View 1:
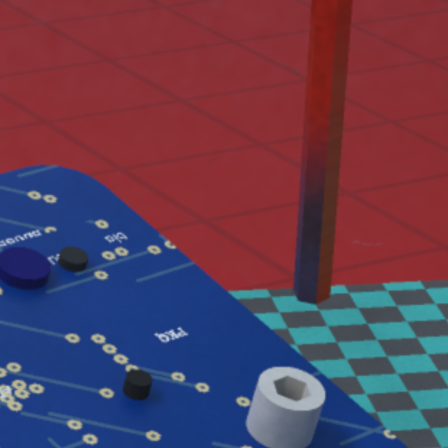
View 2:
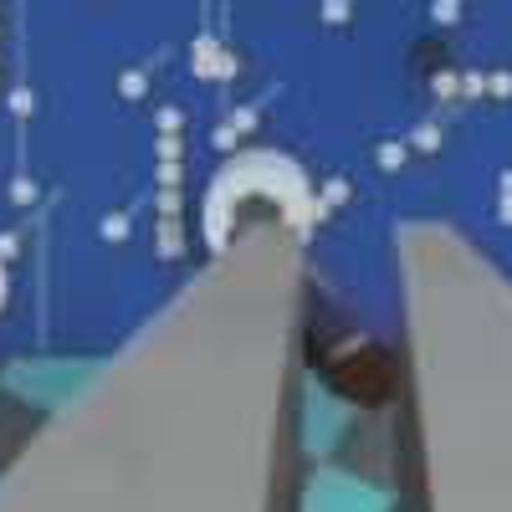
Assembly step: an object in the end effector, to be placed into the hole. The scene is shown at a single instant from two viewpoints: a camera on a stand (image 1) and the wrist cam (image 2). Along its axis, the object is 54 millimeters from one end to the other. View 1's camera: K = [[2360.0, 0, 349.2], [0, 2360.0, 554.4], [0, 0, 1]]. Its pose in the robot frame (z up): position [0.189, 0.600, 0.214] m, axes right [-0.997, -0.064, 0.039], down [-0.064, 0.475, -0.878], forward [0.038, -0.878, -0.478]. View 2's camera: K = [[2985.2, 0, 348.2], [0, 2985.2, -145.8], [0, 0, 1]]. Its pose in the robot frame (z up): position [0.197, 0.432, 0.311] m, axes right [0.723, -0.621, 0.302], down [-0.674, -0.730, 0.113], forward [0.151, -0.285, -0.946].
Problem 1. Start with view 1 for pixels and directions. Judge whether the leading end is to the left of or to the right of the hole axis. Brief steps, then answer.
Leading end at (311, 295), hole at (292, 388)
Gap along the axis ≈ 13.8 mm
Pushed straight in, it lands at (282, 391)
Its miss has a component of 8.3 px to the left
Scale that way ≈ 8.72 px/mm
Offset = 8.3 / 8.72 = 1.0 mm
Answer: left
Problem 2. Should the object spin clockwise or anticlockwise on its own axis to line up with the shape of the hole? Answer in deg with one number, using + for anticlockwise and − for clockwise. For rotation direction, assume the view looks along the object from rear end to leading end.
0
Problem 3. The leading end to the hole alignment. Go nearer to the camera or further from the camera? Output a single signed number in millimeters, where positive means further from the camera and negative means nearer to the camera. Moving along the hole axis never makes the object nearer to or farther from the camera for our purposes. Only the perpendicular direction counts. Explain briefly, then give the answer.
View 1: leading end at (311, 295), hole at (292, 388)
View 2: leading end at (251, 245), hole at (256, 219)
Let g be the gap along the axis, d the offset away from view 1's camera, and s the offset to the right in view 1
s ≈ -1.0 mm
In view 1 it looks 10.5 mm out along the axis: 0.81 g + 0.59 d = 10.5
In view 2 it looks -0.1 mm across the axis (right is positive): 0.7 d - 0.71 s = -0.1
Solving: g = 13.8 mm, d = -1.2 mm
Answer: 1.2
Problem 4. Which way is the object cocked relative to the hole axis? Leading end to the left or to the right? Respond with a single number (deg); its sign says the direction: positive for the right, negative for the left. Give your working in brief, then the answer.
Leading end at (311, 295)
30 mm back along its center line: (328, 51)
If it were straight, that would be at (382, 62)
The difference has a component of 54.8 px to the left
At about 9.76 px/mm, that's 54.8 / 9.76 = 5.6 mm
Its rear end leans asin(5.6 / 30) = 11° that way, so its leading end points to the right
Answer: 11
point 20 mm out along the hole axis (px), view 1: (335, 247)
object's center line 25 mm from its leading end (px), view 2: (296, 296)
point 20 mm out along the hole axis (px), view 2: (247, 290)
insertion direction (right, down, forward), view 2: [0.00, -0.12, 0.99]
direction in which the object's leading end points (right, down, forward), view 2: [-0.14, 0.01, 0.99]
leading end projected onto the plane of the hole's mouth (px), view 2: (257, 199)
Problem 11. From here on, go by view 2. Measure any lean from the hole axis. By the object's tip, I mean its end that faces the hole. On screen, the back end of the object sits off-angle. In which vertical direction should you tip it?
Down
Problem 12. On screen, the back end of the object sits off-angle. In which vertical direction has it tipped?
Up
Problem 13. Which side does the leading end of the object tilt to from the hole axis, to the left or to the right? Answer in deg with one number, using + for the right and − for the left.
-8
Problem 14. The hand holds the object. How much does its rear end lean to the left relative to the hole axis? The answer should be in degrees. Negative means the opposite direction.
-8
